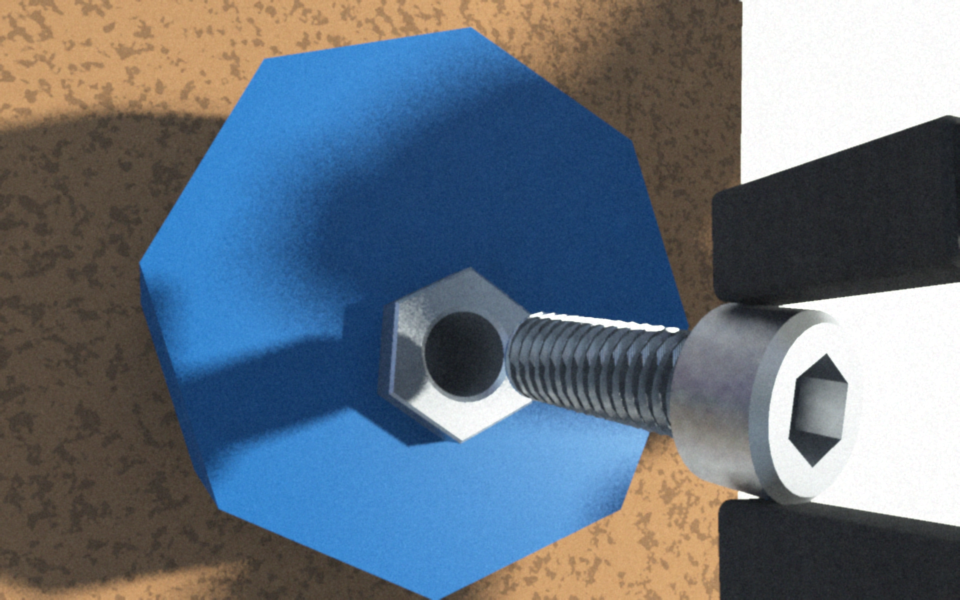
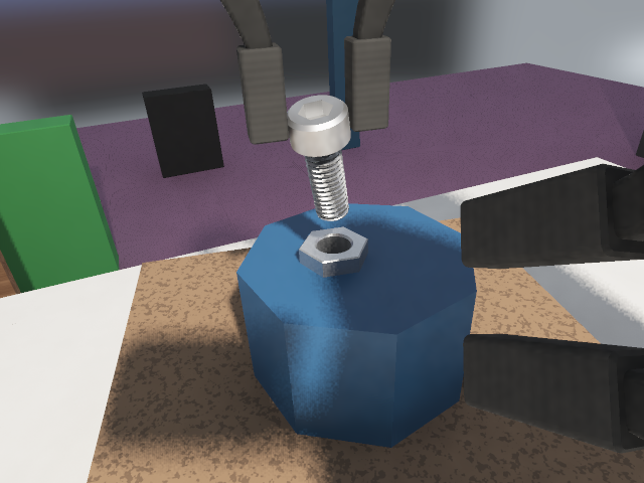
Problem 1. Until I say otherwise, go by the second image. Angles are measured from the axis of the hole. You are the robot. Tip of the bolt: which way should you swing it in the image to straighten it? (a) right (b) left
b
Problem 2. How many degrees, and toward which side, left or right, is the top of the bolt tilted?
5 degrees, left
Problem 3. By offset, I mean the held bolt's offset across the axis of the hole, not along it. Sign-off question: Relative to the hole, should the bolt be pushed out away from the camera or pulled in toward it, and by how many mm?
Out away from the camera, 3 mm
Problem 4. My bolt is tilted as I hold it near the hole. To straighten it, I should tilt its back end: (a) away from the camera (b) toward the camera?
a
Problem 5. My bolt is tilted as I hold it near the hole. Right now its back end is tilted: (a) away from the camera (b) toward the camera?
b
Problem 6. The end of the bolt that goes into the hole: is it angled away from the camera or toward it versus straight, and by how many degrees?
Away from the camera, 15°
